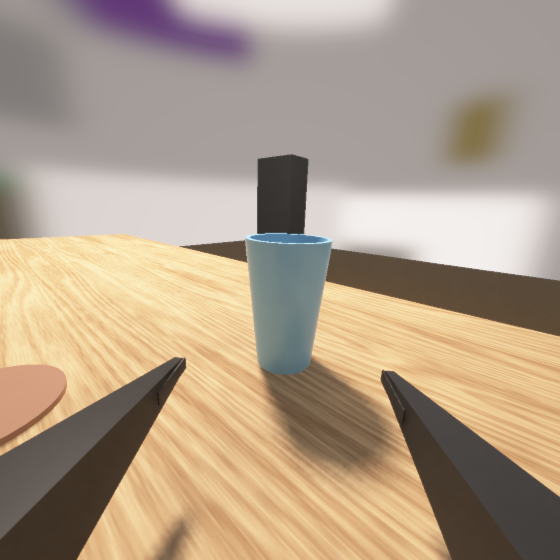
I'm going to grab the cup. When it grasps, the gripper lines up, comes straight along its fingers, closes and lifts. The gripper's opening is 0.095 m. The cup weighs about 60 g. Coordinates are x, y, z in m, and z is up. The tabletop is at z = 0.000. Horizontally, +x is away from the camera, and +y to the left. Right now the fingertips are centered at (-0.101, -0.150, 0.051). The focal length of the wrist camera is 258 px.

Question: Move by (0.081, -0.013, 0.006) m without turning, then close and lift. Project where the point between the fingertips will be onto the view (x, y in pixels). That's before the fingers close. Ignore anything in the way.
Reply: (297, 299)

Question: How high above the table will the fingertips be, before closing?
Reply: 0.057 m

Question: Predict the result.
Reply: It's held firmly, and lifts cleanly.

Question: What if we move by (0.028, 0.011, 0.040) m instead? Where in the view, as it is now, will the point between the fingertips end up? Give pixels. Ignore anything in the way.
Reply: (264, 274)

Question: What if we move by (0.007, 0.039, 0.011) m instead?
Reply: (203, 338)
